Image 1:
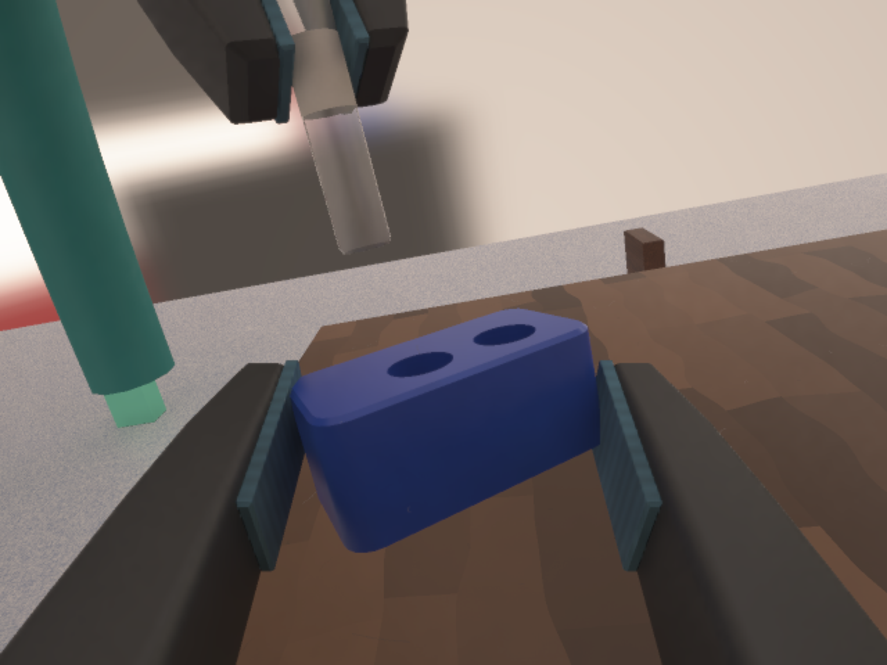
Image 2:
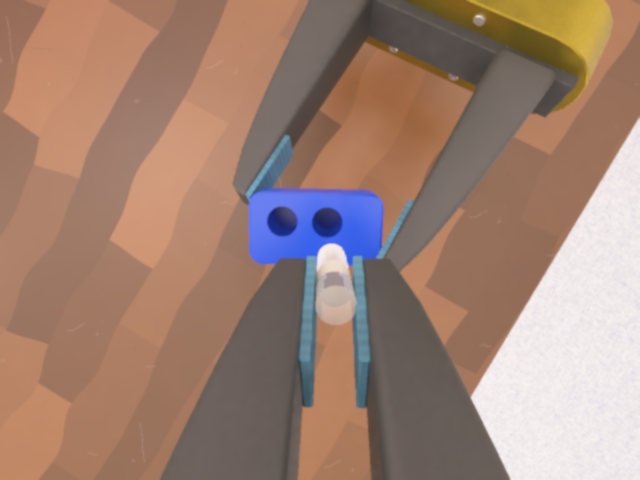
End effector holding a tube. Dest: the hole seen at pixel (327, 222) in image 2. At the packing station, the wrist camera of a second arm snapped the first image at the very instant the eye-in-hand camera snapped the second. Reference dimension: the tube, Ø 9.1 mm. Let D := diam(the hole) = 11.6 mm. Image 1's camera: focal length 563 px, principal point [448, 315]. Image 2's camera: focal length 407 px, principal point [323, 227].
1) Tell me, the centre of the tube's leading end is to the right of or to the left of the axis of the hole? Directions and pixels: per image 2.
Right
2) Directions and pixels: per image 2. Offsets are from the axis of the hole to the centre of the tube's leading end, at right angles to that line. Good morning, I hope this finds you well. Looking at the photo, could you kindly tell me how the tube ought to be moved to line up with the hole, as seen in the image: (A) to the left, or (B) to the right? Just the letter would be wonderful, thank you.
A
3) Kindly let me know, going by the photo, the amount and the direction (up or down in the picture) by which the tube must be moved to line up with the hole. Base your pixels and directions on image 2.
Up, 8.2 mm
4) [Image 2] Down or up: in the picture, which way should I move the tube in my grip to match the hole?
up
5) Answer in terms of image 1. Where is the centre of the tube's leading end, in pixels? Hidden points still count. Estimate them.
[366, 247]
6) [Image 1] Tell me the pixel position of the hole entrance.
[420, 363]
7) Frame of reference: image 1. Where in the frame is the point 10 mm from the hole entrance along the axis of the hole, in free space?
[407, 307]
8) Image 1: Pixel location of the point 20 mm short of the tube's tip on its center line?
[334, 129]
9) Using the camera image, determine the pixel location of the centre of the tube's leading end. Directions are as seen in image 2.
[331, 256]
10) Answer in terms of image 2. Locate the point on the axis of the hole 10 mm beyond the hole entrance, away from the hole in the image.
[326, 227]
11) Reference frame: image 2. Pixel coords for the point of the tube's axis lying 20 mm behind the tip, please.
[333, 273]
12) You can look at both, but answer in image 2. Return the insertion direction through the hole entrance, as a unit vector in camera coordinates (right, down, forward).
[0.02, -0.17, 0.99]
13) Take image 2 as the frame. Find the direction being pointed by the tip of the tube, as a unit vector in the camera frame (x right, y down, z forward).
[0.00, -0.17, 0.99]
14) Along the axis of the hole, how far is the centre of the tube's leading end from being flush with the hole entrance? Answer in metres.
0.0204 m
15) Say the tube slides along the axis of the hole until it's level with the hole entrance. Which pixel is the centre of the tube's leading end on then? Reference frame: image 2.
[331, 244]
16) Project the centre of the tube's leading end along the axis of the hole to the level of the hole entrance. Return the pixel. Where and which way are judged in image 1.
[393, 358]
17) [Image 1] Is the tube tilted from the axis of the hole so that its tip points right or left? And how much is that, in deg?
1.5° right
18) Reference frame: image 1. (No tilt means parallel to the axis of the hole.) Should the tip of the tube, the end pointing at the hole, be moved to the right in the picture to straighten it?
No
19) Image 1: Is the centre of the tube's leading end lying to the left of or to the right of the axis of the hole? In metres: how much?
0.0043 m left
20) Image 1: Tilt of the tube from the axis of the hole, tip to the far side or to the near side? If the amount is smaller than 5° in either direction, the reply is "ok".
ok
